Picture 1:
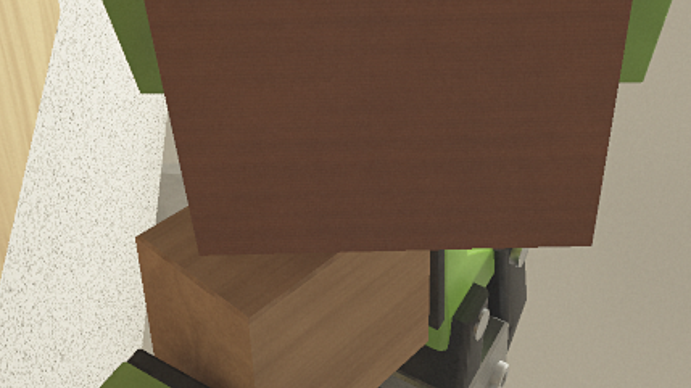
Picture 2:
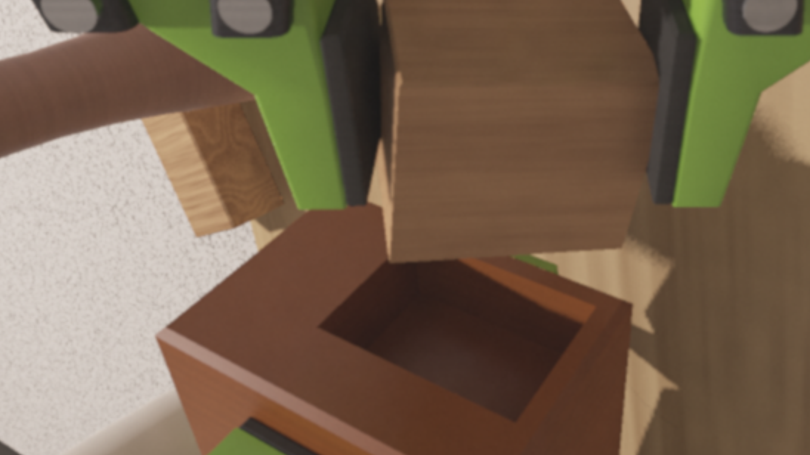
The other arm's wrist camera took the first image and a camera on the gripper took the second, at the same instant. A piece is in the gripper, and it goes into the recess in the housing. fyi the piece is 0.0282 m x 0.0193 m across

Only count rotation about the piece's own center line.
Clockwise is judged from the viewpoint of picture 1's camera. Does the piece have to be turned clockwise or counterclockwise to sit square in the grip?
Counterclockwise

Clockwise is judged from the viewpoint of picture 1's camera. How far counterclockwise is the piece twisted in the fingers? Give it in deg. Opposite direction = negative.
-11

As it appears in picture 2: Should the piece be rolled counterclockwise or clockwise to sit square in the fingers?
Clockwise

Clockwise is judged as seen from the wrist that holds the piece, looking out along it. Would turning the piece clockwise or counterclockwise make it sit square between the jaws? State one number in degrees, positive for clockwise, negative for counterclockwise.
11
